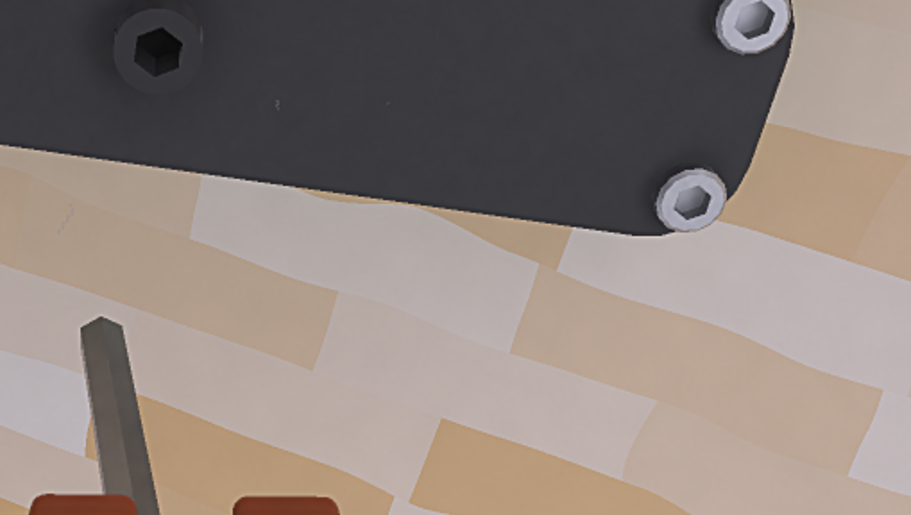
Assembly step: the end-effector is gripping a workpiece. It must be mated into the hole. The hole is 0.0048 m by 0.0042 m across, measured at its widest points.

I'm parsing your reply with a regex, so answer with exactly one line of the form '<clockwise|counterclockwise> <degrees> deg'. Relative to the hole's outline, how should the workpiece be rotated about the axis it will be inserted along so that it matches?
clockwise 8 deg

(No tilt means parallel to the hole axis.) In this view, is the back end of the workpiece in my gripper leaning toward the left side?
No

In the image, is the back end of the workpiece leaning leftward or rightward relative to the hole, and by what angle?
Rightward, 8°

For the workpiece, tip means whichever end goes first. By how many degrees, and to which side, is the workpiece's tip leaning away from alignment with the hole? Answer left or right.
8 degrees, left

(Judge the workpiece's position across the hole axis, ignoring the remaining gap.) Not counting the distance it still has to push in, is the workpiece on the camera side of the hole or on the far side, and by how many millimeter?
On the far side, 22.4 mm.

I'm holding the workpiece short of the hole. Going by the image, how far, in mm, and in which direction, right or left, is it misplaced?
2.6 mm, left

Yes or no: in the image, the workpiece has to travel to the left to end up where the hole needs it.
No

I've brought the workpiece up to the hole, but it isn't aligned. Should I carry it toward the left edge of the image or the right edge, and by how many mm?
The right edge, 2.6 mm
